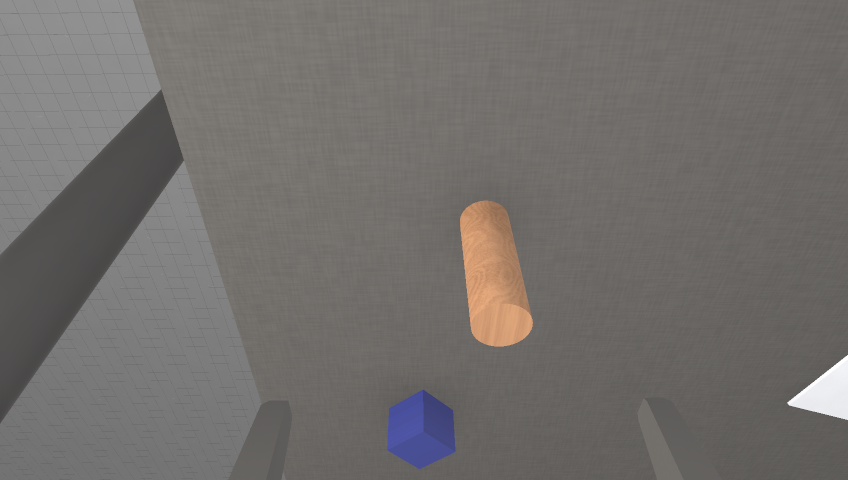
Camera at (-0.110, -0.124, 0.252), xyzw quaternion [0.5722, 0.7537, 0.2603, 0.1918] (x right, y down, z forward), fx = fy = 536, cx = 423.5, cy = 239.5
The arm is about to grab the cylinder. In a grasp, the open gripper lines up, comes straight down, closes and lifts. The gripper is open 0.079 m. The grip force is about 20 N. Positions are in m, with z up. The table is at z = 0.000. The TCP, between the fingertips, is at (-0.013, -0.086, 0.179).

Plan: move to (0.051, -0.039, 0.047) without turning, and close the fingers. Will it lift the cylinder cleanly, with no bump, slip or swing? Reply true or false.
true

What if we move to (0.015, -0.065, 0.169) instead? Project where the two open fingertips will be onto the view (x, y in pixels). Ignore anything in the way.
(362, 448) and (645, 445)

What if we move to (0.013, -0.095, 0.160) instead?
(259, 397) and (541, 395)
